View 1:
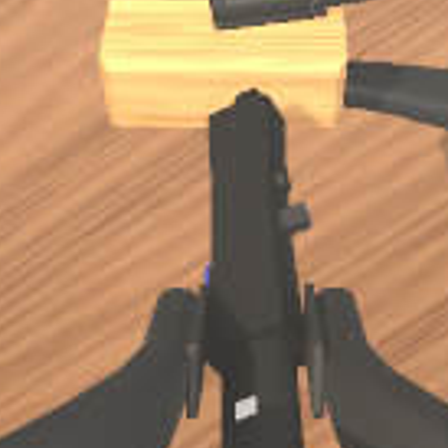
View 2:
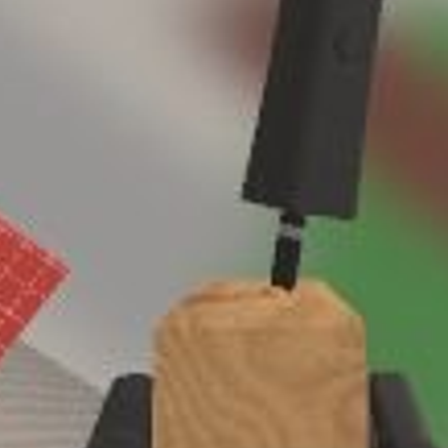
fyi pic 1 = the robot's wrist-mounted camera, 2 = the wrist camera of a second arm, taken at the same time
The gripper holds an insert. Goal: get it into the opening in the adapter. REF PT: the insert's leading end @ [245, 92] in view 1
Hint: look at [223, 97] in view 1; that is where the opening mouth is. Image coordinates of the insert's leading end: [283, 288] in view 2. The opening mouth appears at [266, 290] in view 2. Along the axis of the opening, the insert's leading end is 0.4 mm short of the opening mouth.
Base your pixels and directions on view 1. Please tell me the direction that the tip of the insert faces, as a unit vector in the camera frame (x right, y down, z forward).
[-0.07, -0.55, 0.84]

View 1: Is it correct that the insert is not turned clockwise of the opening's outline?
Yes

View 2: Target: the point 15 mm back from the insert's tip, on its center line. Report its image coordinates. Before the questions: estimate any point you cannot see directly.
[308, 137]

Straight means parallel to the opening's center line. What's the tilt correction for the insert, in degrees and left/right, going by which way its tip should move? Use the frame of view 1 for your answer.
2° right

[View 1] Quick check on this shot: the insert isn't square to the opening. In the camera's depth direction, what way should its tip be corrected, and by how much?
Toward the camera, 10°

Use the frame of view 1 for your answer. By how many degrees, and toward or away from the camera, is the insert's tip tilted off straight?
10 degrees, away from the camera.

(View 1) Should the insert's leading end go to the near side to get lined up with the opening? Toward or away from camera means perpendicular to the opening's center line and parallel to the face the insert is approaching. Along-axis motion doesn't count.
no

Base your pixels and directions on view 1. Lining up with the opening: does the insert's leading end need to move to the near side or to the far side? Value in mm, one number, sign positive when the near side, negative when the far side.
-1.8

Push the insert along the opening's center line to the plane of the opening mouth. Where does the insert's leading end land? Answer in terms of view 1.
[245, 91]

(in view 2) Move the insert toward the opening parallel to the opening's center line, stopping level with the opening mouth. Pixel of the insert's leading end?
[283, 292]

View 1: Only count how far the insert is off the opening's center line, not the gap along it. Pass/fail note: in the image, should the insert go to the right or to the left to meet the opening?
To the left

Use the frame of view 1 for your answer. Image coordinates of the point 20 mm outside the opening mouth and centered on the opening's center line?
[219, 195]

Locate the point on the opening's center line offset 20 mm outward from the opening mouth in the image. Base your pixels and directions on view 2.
[266, 94]

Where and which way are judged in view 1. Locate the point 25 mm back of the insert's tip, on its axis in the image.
[250, 199]

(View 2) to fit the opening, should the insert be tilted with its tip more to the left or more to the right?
right

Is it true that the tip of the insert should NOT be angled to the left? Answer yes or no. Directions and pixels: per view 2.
yes
